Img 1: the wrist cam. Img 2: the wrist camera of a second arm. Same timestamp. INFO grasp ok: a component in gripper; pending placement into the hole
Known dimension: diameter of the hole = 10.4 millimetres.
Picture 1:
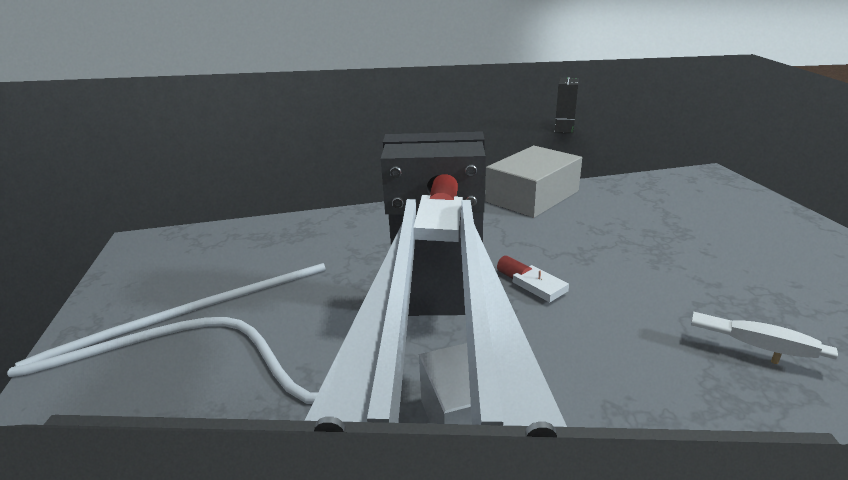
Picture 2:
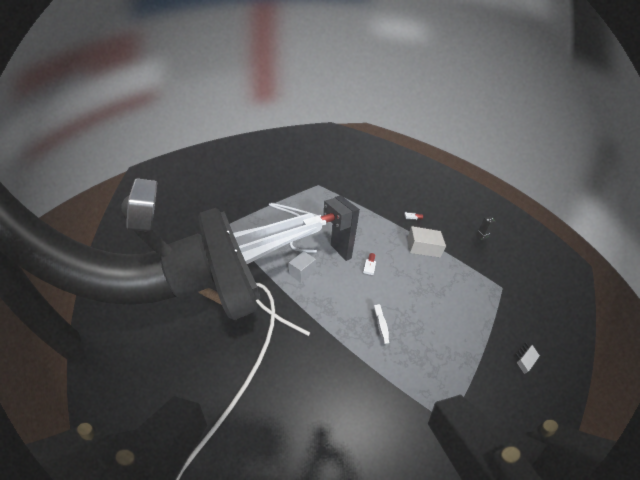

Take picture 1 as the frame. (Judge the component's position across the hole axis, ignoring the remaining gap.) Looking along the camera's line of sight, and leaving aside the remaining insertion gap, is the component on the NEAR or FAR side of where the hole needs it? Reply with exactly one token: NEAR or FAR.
NEAR

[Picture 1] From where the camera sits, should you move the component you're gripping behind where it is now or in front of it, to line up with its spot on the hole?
Behind

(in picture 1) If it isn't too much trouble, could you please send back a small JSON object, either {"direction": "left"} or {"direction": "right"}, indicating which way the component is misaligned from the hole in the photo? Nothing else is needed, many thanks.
{"direction": "right"}

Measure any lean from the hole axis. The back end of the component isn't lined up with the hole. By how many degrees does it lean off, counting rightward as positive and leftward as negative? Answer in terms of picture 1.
-5°

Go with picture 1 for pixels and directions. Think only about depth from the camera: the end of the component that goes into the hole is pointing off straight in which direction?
Toward the camera
